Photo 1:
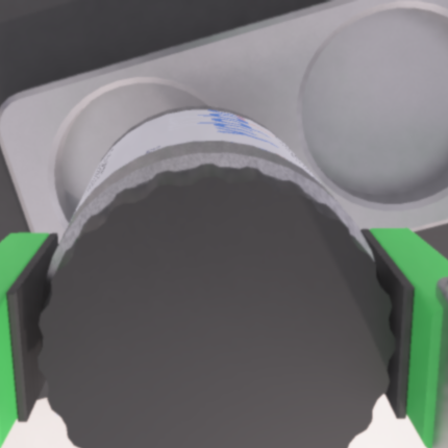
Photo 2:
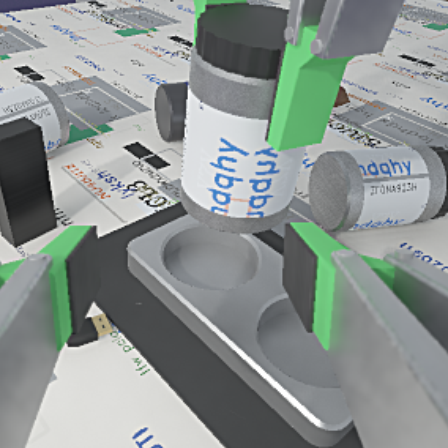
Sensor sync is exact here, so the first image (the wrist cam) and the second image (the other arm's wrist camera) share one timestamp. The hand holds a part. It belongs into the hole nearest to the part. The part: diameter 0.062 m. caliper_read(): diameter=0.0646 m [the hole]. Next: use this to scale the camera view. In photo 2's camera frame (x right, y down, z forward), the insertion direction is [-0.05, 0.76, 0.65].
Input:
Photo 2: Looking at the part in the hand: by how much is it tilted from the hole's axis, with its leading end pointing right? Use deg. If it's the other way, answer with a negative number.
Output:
-1
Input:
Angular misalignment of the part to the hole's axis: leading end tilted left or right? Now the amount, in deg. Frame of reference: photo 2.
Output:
left, 1°
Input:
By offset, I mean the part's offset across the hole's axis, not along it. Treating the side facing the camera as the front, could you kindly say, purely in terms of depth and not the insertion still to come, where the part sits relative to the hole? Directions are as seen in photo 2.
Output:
In front of it
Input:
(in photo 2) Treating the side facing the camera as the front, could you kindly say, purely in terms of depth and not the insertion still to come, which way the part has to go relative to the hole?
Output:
Toward the back
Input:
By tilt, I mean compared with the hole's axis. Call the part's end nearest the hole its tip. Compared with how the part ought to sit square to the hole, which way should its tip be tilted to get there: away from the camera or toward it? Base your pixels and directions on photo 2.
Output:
Toward it
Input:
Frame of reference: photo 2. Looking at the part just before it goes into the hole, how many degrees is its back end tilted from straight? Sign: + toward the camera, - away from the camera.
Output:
+2°
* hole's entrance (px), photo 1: [147, 180]
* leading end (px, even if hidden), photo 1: [198, 218]
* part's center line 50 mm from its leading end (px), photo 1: [205, 272]
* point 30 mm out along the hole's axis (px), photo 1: [140, 198]
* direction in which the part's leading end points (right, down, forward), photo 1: [-0.03, -0.30, 0.95]
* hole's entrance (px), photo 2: [211, 253]
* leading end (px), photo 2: [233, 200]
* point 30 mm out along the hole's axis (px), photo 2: [215, 217]
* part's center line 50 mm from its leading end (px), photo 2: [248, 119]
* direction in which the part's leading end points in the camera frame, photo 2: [-0.07, 0.73, 0.68]
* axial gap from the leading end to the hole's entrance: 55.1 mm
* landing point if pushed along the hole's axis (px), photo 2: [223, 270]
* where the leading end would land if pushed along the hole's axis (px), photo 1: [199, 180]
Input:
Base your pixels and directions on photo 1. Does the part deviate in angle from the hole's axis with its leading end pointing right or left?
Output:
left
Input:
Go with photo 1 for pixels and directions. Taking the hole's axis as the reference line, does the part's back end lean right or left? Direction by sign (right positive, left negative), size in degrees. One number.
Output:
+2
